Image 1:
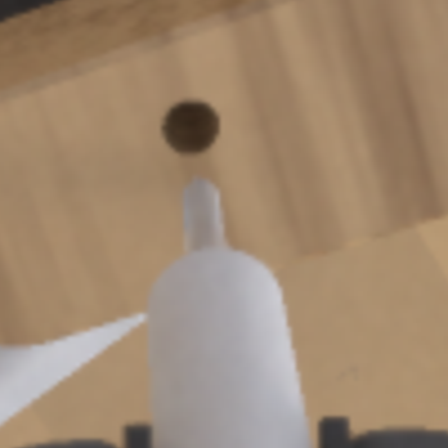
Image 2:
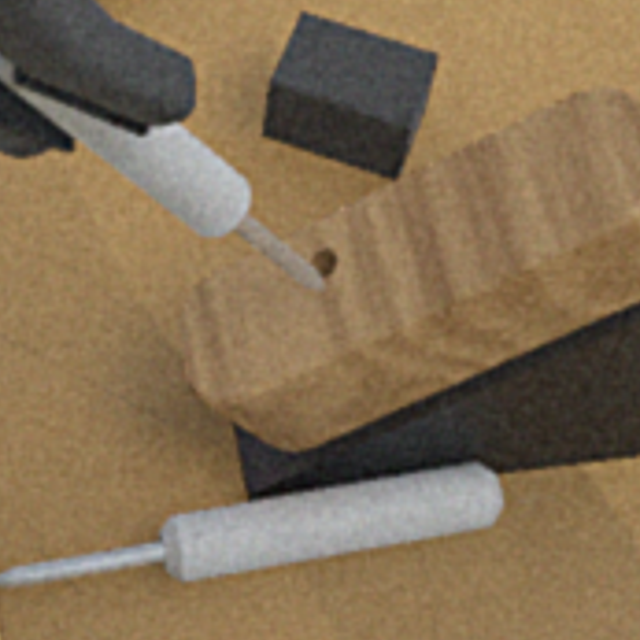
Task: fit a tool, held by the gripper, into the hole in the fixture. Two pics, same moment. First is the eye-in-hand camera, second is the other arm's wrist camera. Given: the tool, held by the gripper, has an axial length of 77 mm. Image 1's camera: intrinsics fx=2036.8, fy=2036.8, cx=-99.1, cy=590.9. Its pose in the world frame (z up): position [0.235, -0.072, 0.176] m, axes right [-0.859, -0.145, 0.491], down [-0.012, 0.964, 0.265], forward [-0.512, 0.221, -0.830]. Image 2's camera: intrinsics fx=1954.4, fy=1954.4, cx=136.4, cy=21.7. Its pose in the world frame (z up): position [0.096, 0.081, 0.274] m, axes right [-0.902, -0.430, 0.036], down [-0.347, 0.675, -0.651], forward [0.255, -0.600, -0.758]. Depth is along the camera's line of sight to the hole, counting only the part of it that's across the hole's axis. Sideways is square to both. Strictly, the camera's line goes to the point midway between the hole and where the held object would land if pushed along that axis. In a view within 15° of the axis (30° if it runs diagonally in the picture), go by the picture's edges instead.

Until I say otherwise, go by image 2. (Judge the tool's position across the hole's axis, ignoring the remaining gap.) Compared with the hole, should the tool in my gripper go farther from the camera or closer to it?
It should go farther from the camera.
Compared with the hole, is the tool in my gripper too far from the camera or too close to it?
It's too close to the camera.
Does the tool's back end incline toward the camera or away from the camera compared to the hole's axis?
away
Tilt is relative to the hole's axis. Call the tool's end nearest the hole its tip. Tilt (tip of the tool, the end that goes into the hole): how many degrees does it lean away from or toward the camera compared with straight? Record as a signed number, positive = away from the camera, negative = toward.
-2°
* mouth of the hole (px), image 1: (191, 127)
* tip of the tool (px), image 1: (197, 179)
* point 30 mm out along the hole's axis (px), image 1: (212, 274)
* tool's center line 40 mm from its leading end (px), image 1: (223, 382)
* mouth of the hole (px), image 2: (323, 263)
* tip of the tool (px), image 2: (325, 290)
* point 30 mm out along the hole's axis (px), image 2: (213, 175)
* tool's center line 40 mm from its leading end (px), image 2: (170, 165)
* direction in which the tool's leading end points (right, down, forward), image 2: [0.56, 0.49, 0.67]
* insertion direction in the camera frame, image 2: [0.55, 0.47, 0.69]
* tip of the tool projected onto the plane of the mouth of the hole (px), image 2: (325, 291)
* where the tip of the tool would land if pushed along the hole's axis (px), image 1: (197, 178)
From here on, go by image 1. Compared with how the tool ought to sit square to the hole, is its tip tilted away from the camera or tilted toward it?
Away from the camera
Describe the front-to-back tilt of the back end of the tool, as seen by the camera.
Leaning toward the camera
